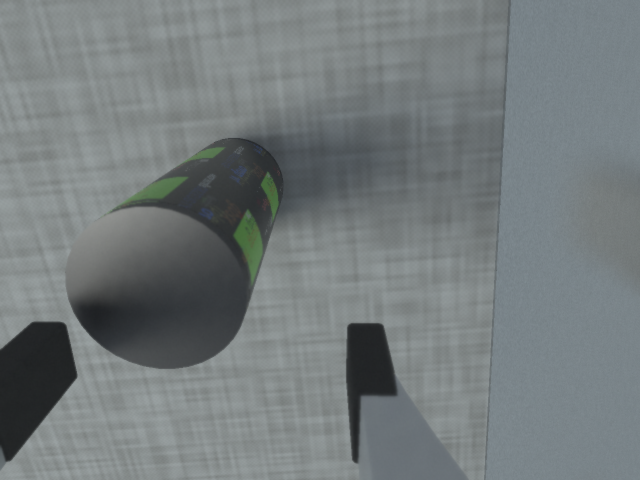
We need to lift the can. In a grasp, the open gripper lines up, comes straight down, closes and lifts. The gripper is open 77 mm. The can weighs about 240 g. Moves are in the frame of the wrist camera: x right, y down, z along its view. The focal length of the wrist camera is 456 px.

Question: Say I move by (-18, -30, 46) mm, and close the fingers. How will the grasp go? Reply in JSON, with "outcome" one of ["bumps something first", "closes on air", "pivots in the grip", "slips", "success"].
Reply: {"outcome": "success"}

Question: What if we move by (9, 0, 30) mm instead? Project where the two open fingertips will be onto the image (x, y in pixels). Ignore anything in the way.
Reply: (146, 329) and (368, 330)
